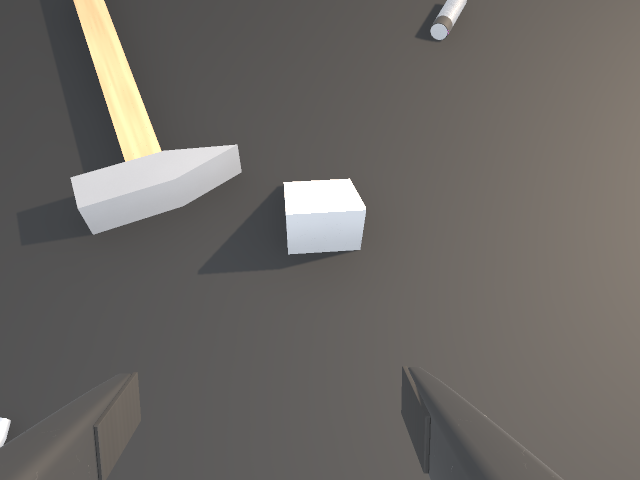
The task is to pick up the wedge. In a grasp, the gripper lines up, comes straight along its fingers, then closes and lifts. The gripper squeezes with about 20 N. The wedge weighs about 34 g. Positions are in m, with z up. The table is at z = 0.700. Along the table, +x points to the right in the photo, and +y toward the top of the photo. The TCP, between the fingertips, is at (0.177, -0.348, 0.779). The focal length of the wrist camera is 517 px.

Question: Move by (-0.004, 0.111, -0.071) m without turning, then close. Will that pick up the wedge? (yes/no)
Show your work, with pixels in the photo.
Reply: Open fingertips: (208, 233) and (356, 231)
Their height above the table: 0.009 m
Way in: a finger hits the wedge at (359, 222).
Answer: no

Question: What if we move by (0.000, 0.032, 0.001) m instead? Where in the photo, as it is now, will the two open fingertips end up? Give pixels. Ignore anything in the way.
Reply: (158, 300) and (393, 295)

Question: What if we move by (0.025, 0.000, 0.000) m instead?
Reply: (222, 396) and (482, 390)
